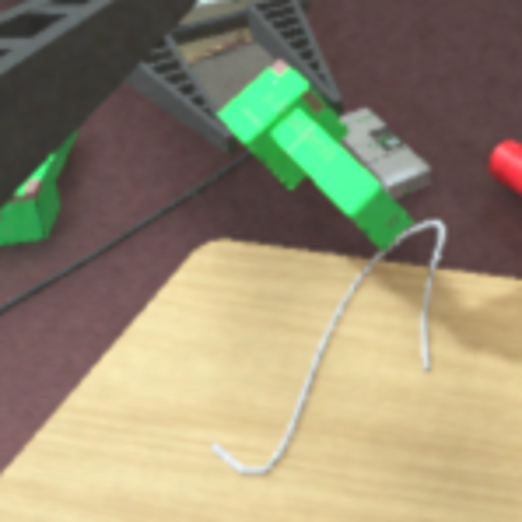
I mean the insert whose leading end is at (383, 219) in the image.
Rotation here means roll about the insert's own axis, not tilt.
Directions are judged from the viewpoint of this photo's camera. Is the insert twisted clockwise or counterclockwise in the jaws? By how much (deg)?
counterclockwise, 29 degrees

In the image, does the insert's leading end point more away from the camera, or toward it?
toward
